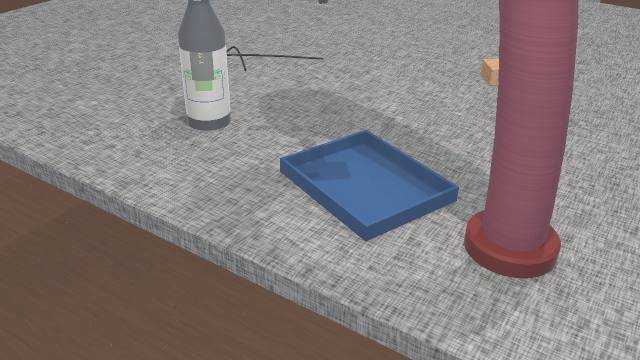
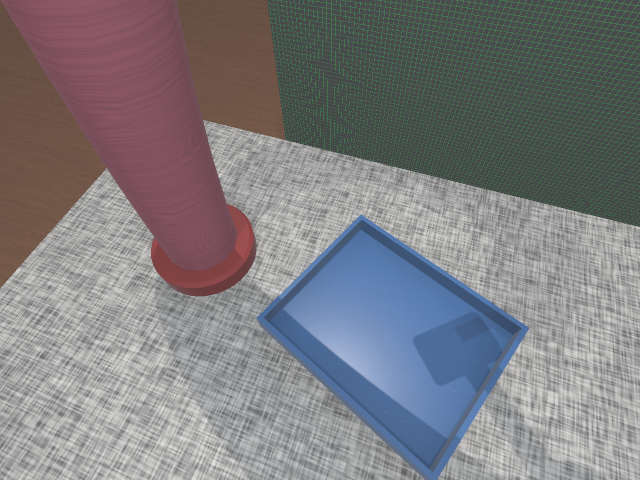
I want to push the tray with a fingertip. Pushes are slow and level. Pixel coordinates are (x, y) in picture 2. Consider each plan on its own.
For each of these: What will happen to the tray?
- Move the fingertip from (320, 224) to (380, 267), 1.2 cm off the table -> It slides, and turns clockwise by about 15° (seen from above).
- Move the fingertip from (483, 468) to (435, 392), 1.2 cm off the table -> It slides along with almost no turn.
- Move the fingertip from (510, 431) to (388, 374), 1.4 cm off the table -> It slides, and turns clockwise by about 20° (seen from above).
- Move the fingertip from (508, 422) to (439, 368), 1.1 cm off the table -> It slides along with almost no turn.
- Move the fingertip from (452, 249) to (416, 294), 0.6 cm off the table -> It slides along with almost no turn.
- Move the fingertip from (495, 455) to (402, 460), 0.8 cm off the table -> It slides, and turns clockwise by about 15° (seen from above).
